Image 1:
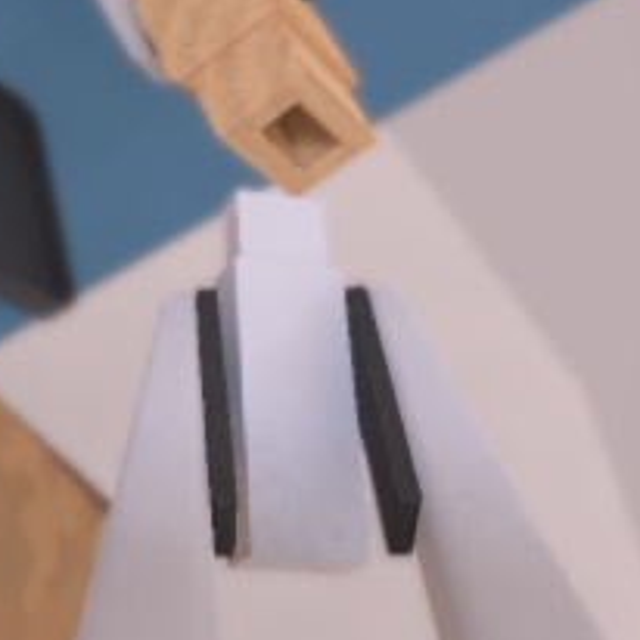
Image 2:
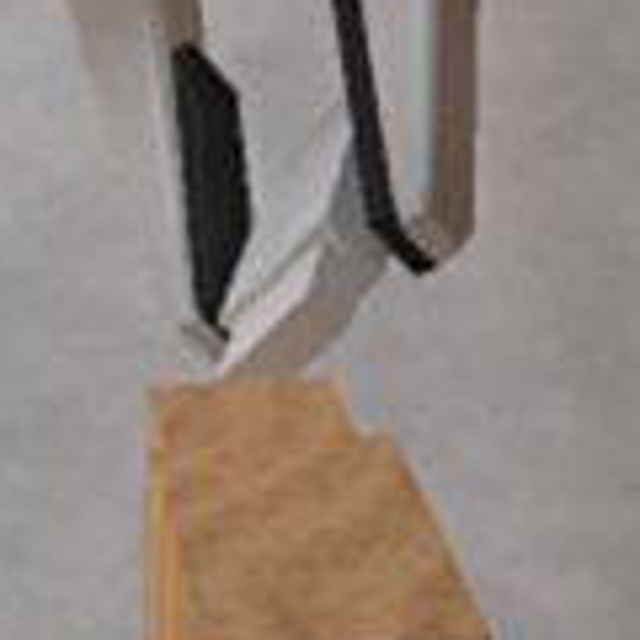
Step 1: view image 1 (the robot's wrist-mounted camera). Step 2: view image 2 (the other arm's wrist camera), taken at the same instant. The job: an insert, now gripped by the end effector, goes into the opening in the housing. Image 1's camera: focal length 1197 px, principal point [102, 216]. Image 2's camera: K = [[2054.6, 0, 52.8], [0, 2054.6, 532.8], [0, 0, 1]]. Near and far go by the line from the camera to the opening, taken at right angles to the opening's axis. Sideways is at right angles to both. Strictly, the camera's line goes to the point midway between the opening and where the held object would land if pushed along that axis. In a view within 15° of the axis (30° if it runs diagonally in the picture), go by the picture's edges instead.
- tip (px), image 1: [272, 203]
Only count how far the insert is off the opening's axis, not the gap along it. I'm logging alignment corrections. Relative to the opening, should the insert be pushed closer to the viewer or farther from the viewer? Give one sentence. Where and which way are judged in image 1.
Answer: It should be pushed farther from the viewer.
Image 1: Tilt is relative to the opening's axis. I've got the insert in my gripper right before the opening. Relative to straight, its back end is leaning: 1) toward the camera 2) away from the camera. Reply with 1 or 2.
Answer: 2
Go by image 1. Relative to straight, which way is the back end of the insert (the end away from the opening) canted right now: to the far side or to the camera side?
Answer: Far side
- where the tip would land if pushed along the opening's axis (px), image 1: [241, 145]
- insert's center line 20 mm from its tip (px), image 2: [322, 227]
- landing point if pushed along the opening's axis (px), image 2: [310, 419]
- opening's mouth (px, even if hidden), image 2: [233, 493]
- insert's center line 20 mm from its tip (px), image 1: [285, 387]
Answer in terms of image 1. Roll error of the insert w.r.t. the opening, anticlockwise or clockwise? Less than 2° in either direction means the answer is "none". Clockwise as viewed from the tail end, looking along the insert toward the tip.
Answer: anticlockwise
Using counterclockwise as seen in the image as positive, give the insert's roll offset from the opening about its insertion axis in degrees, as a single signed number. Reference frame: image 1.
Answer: 39
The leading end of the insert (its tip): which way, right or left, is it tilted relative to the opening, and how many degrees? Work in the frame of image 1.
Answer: Right, 20°
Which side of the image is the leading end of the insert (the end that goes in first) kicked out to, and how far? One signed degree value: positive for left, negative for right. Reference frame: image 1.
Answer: -20°
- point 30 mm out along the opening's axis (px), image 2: [160, 284]
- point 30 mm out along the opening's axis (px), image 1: [426, 358]
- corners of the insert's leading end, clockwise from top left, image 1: [238, 189], [319, 200], [304, 217], [225, 206]
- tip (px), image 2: [282, 353]
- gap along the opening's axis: 9 mm
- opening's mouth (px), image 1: [301, 139]
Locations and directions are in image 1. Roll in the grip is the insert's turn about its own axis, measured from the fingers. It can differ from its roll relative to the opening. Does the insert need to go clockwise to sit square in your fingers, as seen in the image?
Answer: No
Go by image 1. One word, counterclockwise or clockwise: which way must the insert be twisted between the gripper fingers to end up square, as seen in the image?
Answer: counterclockwise
